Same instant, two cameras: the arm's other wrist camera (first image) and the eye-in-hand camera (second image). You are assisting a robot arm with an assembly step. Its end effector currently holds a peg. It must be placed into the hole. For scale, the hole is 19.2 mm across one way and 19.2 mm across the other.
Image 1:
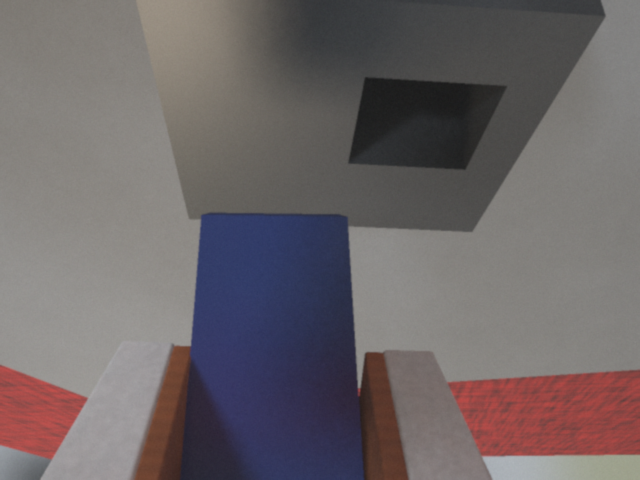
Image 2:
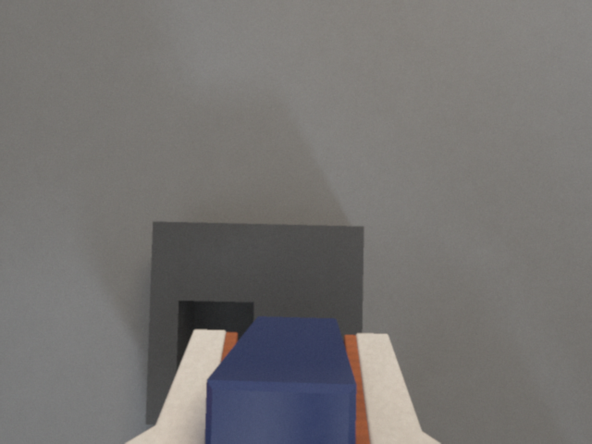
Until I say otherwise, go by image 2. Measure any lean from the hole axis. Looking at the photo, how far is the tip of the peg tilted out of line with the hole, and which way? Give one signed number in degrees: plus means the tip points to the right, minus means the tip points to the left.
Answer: 2°

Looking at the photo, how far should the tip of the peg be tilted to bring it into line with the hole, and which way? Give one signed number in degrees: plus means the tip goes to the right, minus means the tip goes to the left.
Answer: -2°
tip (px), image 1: (274, 243)
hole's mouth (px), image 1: (420, 128)
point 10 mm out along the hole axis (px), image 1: (425, 184)
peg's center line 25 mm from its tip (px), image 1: (273, 447)
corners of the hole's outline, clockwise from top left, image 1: (364, 77), (507, 85), (465, 169), (347, 163)
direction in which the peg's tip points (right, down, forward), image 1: [-0.03, -0.88, 0.48]
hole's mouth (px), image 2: (215, 339)
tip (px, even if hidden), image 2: (296, 356)
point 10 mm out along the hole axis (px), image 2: (209, 346)
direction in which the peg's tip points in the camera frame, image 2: [0.03, 0.05, 1.00]
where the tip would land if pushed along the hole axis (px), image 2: (295, 340)
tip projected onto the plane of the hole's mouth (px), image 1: (281, 121)
